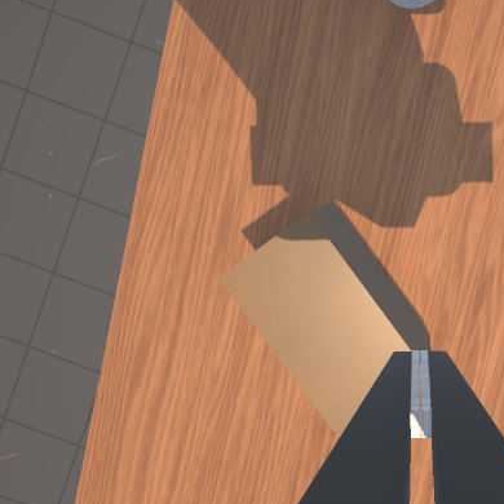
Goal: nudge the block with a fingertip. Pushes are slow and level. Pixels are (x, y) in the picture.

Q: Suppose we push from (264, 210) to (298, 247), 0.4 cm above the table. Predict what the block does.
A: It slides along with almost no turn.
